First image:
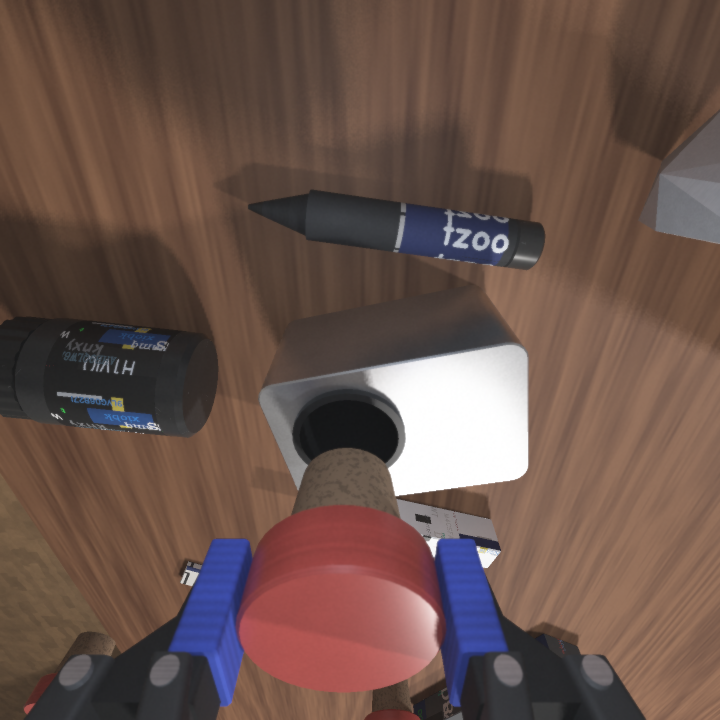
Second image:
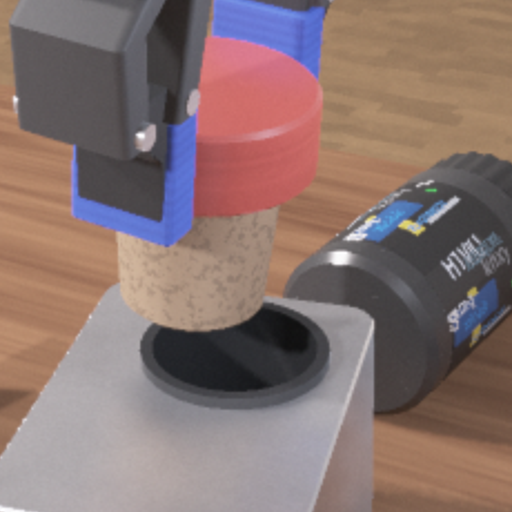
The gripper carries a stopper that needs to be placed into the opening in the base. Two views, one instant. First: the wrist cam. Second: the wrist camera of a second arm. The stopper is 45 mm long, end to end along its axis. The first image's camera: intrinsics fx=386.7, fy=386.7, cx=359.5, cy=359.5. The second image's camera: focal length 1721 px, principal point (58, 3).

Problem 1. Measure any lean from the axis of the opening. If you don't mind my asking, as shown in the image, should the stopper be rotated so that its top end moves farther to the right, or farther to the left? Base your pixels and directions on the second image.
Its top end should move 4° farther to the left.
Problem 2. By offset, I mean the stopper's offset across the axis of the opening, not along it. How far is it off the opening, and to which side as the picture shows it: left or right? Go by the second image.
8 mm to the left
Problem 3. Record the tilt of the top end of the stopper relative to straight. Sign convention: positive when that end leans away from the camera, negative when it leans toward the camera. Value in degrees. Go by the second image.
-3°
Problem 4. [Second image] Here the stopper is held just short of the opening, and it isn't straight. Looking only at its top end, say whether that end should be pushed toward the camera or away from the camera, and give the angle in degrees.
Away from the camera, 3°
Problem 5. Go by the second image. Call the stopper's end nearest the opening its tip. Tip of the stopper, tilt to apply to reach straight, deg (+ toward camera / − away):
3°
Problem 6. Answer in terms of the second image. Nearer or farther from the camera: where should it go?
nearer
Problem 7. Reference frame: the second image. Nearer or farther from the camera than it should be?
farther
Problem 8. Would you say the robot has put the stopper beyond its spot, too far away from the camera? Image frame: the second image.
Yes
